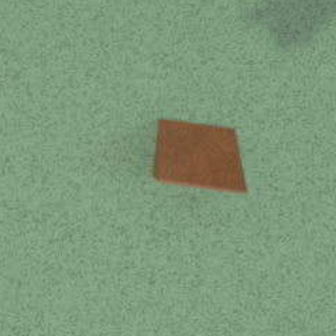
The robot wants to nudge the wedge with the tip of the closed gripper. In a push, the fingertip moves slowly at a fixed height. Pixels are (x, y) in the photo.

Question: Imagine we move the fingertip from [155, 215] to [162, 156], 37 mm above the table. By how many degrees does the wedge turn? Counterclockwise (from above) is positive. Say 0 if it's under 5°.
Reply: -39
